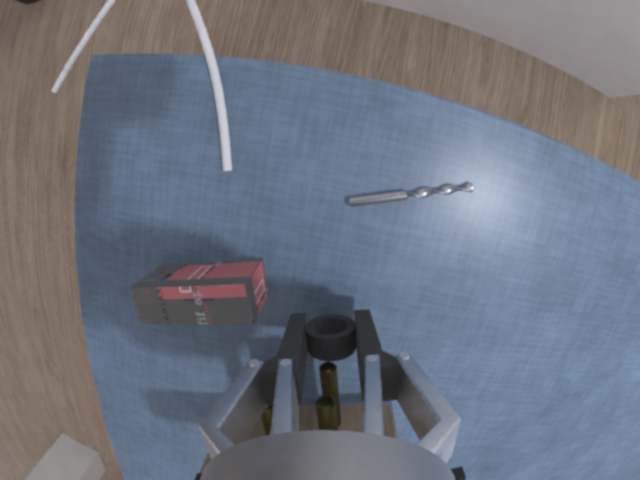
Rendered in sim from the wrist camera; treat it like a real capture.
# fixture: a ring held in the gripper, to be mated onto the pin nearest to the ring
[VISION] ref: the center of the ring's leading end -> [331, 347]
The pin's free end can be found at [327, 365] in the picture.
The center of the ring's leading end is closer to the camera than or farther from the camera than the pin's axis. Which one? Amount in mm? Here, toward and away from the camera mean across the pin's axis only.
farther, 4.2 mm
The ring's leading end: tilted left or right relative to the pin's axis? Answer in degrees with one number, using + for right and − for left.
-1
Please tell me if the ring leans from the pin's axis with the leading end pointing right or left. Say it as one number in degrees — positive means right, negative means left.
-1
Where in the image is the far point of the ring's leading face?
[330, 335]
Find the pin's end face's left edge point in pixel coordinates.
[320, 366]
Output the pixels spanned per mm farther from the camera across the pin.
1.0
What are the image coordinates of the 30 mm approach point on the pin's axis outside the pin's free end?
[323, 323]
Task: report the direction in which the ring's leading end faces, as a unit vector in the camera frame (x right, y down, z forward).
[0.07, 0.97, 0.25]
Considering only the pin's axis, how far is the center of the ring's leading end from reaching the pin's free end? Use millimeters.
10.2 mm
